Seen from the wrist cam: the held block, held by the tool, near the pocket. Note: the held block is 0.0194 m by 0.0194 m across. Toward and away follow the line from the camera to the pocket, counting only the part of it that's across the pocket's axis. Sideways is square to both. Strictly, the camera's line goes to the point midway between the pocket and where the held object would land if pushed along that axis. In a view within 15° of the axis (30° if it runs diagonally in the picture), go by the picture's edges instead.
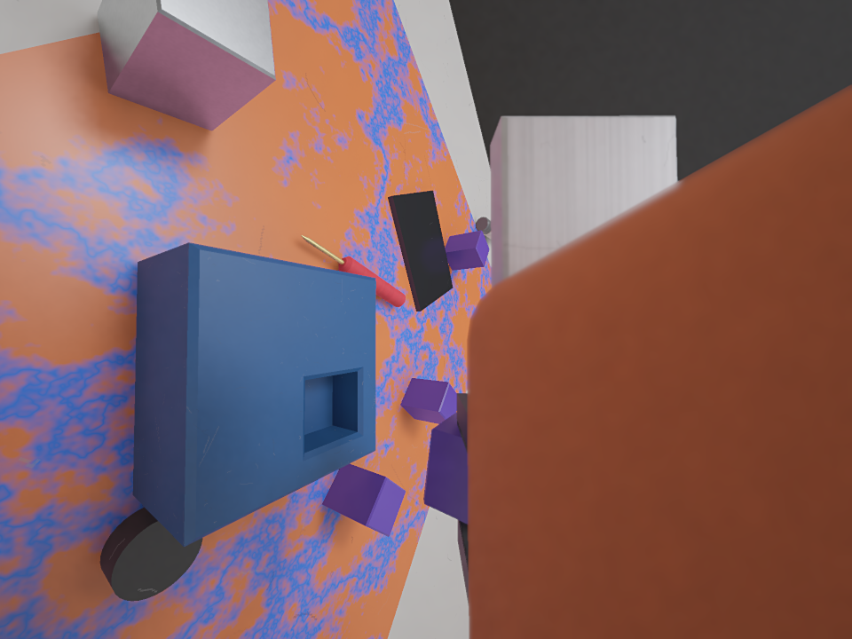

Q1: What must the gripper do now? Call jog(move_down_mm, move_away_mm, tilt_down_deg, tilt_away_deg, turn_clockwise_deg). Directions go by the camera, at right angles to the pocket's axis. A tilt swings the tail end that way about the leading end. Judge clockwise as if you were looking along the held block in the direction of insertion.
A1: jog(-4.4, -9.0, -5, -8, 0)

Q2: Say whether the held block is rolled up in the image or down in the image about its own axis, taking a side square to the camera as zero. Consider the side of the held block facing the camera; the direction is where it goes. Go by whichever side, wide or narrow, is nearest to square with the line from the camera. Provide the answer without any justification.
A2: down
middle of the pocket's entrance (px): (336, 409)
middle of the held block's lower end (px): (442, 451)
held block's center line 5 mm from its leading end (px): (458, 457)
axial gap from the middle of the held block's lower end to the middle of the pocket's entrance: 3.59 cm
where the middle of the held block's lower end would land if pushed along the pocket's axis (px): (351, 427)
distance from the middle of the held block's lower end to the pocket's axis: 1.01 cm
